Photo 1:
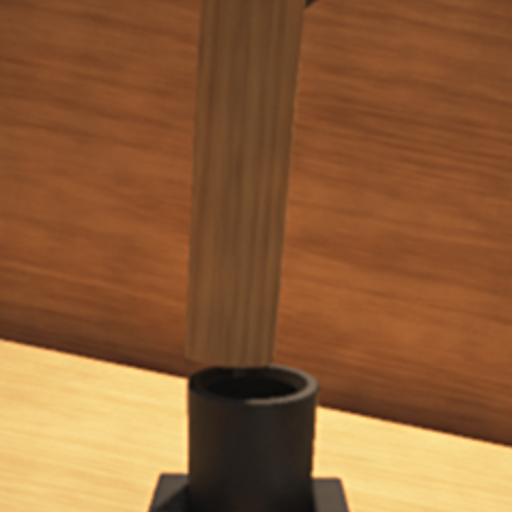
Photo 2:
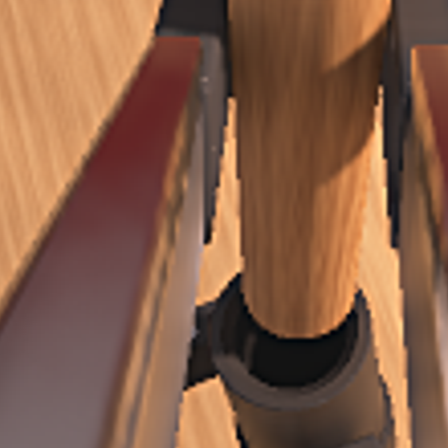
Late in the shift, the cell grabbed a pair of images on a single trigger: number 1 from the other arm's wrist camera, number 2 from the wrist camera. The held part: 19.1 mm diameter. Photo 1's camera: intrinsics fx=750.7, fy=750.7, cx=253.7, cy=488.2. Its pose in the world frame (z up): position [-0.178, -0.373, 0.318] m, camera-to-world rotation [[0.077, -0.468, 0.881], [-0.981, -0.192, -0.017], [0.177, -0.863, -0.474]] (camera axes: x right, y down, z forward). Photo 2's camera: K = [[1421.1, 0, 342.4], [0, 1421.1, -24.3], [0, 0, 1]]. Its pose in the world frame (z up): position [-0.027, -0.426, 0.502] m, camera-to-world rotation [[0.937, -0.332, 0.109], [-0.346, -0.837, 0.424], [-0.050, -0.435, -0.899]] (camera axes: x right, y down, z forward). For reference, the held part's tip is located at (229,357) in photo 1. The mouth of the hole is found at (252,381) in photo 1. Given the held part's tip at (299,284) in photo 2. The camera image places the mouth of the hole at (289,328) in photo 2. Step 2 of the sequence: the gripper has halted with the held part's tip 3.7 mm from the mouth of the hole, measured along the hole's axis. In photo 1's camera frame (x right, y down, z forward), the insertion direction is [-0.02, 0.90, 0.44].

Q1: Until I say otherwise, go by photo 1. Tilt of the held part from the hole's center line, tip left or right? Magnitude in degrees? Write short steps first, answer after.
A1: Tip at (229,357)
50 mm back along its center line: (246,94)
If it were straight, that would be at (232,91)
The difference has a component of 14.1 px right
At about 5.38 px/mm, that's 14.1 / 5.38 = 2.6 mm
Its tail end leans asin(2.6 / 50) = 3° that way, so its tip points left
Final answer: Left, 3°
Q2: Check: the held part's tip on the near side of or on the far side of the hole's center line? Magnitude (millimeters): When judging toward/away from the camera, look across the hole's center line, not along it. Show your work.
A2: Photo 1: tip at (229,357), hole at (252,381)
Photo 2: tip at (299,284), hole at (289,328)
Let g be the gap along the axis, d the offset away from photo 1's camera, and s the offset to the right in photo 1
s ≈ -5.0 mm
In photo 1 it looks 4.9 mm out along the axis: 0.95 g + 0.31 d + 0.01 s = 4.9
In photo 2 it looks 3.6 mm across the axis (right is positive): 0.99 d + 0.15 s = 3.6
Solving: g = 3.8 mm, d = 4.4 mm
Final answer: Far side, 4.4 mm
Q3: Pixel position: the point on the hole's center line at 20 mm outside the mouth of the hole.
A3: (255,284)
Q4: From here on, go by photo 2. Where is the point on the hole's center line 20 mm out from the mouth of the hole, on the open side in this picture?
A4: (276,281)
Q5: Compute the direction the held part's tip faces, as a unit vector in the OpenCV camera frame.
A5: [-0.04, 0.57, 0.82]
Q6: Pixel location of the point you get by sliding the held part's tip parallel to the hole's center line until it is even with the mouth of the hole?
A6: (301,292)
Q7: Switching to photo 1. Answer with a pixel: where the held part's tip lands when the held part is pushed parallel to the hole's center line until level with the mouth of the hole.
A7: (229,374)
